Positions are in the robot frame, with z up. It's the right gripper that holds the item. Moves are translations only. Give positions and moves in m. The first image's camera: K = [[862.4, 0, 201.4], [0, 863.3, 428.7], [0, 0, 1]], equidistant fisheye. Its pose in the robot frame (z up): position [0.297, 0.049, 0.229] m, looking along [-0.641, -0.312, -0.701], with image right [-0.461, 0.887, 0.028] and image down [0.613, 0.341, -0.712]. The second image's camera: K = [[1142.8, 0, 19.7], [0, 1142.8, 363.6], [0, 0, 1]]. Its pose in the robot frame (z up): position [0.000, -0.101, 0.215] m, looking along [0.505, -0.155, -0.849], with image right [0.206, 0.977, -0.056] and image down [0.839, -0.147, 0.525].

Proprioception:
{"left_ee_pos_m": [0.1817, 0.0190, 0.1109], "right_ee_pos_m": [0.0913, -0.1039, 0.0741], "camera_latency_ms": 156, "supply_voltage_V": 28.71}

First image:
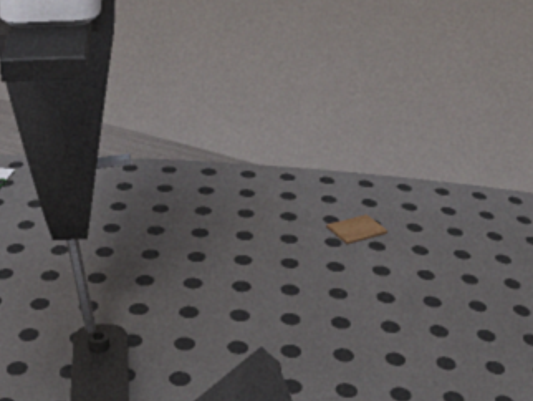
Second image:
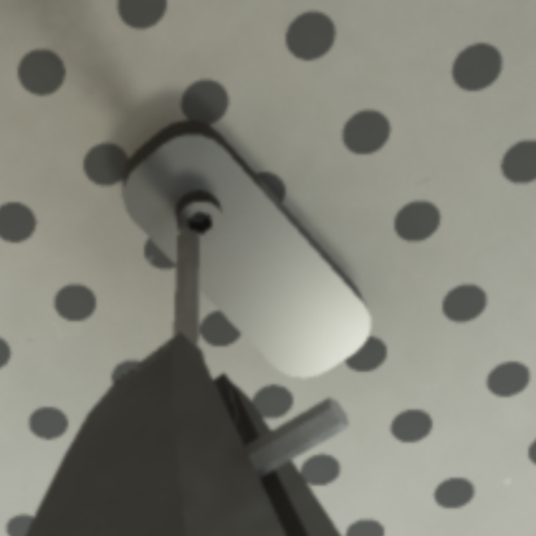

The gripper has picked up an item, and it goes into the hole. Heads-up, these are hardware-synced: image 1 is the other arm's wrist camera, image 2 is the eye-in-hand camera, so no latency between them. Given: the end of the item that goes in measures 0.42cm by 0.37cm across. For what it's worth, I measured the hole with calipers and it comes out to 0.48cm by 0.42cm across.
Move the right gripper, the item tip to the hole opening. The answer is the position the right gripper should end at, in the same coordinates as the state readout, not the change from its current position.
[0.0901, -0.1016, 0.0712]
